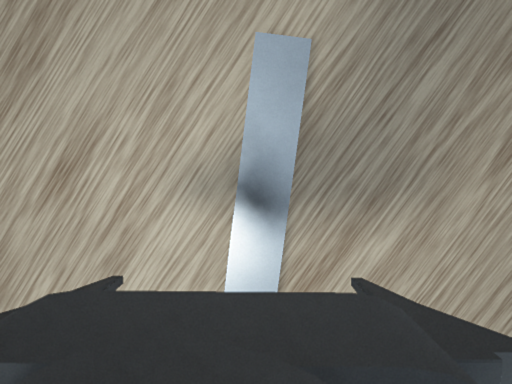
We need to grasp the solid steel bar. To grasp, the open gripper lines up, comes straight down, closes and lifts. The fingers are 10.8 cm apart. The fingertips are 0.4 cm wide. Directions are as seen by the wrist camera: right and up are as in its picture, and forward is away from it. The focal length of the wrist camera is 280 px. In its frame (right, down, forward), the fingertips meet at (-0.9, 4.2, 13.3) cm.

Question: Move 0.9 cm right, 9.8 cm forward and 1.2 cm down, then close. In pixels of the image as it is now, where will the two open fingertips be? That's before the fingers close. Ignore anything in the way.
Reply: (189, 256) and (321, 257)

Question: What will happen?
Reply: It swings in the fingers, since they grip too far from its center of mass.
